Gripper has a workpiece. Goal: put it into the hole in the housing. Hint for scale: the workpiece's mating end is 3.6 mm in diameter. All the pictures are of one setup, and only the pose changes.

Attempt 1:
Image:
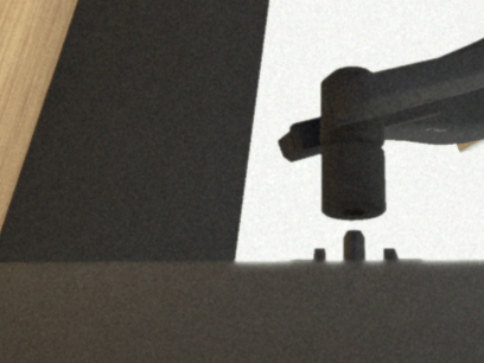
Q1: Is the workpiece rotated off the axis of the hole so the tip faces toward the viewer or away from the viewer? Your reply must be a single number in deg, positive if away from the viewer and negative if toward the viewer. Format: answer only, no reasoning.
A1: 0
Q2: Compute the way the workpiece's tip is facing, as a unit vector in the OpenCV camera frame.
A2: [-0.01, -0.97, 0.25]
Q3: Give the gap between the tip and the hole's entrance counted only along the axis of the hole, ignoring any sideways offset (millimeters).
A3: 3.1 mm

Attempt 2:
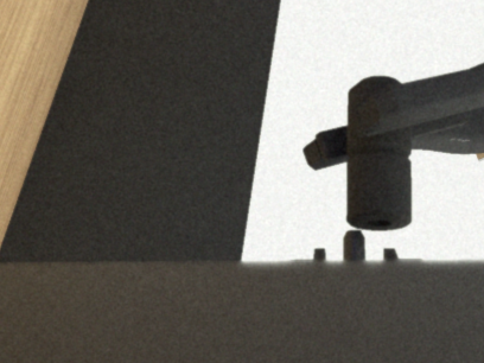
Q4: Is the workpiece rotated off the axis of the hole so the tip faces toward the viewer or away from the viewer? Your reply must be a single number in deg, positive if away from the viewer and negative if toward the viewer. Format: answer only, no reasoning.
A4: 0
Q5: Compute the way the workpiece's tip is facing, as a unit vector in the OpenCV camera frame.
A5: [-0.01, -0.97, 0.25]
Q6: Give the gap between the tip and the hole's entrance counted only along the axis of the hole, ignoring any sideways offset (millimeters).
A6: 1.2 mm

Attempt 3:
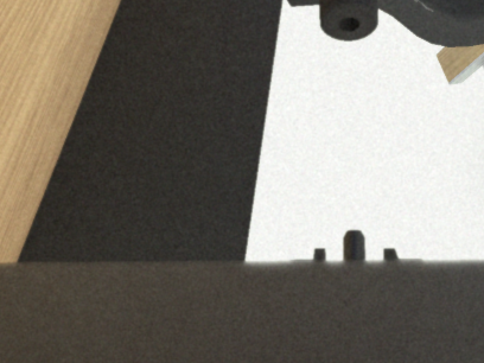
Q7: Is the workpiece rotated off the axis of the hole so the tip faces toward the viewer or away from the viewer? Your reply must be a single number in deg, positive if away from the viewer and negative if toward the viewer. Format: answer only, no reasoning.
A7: -8
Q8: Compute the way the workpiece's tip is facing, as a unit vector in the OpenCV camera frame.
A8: [-0.01, -0.97, 0.25]
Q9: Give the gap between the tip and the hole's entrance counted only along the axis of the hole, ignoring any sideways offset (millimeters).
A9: 39.4 mm

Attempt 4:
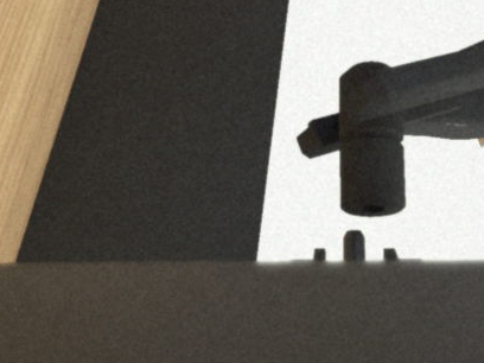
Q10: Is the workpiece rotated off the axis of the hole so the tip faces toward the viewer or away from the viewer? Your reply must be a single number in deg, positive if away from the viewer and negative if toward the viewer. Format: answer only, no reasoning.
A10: 0
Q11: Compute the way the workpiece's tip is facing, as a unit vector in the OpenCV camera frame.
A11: [-0.01, -0.97, 0.25]
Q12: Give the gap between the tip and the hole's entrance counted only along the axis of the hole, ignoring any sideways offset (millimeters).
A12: 3.3 mm

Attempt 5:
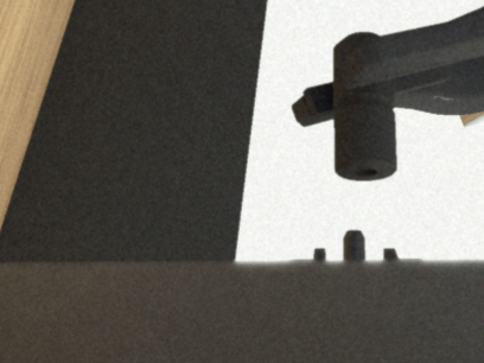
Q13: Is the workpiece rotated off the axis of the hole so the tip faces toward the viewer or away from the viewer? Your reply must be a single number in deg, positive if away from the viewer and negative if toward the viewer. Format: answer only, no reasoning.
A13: 0
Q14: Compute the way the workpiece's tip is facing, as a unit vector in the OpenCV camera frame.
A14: [-0.01, -0.97, 0.25]
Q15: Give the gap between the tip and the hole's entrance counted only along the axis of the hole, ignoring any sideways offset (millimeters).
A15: 10.9 mm

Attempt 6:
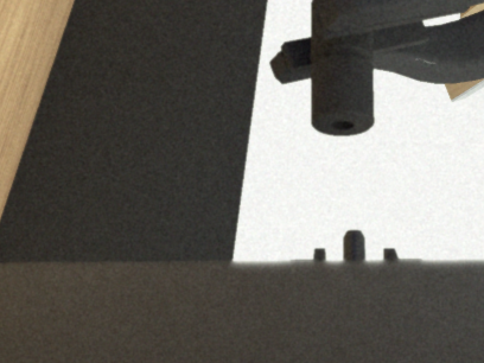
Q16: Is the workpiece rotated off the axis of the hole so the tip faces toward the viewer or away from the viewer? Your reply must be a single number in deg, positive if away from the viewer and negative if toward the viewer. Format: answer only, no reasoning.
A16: 0
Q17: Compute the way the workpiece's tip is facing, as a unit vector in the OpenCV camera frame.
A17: [-0.01, -0.97, 0.25]
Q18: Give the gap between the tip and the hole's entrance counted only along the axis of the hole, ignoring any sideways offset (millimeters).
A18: 18.0 mm

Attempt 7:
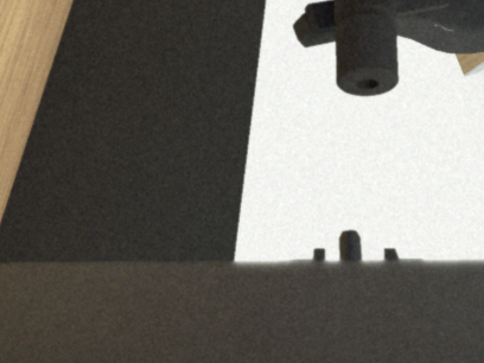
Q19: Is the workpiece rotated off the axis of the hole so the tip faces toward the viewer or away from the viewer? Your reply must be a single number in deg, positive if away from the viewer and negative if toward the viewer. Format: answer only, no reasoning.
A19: -2
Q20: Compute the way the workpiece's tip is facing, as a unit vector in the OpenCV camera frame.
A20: [-0.05, -0.97, 0.22]
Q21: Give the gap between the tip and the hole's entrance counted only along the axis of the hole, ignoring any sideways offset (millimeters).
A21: 25.4 mm

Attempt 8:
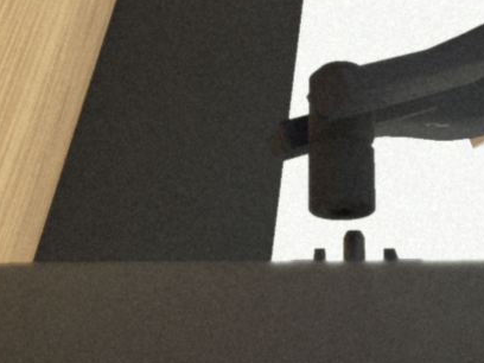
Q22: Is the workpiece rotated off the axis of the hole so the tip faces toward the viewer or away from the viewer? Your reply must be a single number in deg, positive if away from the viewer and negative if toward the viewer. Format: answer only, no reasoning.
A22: 0
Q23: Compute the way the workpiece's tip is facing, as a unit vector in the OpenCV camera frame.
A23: [-0.01, -0.97, 0.25]
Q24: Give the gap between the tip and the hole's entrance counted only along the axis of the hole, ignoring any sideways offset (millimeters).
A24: 2.0 mm
